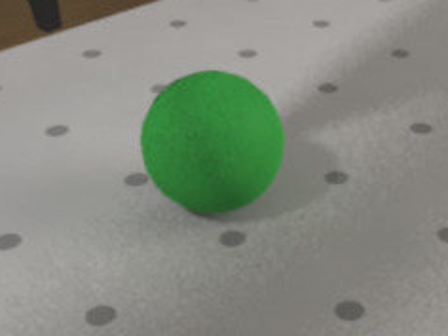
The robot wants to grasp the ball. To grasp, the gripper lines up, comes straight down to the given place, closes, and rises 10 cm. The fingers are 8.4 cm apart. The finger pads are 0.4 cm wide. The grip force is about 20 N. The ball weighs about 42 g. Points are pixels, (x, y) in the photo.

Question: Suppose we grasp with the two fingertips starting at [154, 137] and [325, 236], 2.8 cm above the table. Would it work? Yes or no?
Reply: No
